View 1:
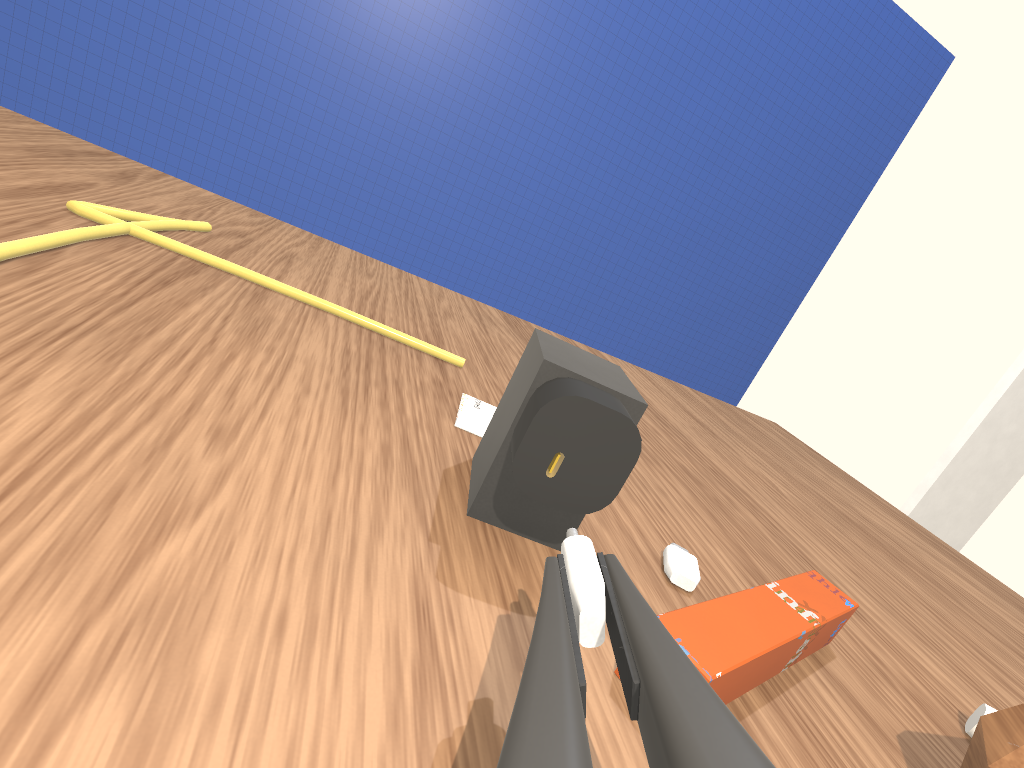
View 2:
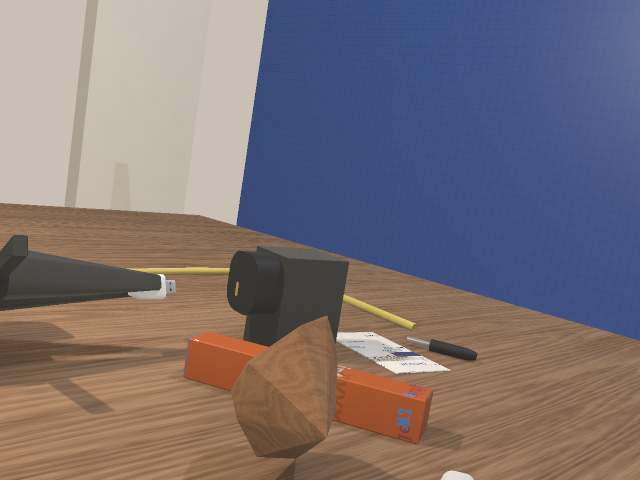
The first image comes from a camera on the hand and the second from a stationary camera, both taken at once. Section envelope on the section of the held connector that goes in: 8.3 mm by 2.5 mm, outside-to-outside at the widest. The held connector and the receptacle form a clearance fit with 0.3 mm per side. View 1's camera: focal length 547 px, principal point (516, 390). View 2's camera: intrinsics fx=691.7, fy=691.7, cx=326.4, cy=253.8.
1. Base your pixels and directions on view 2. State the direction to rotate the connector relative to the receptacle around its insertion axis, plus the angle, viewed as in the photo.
clockwise, 26°

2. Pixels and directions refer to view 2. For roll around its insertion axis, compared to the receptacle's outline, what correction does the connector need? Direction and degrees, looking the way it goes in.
Clockwise 26°

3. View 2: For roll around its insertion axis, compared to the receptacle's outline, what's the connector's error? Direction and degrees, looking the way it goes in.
Counterclockwise 26°
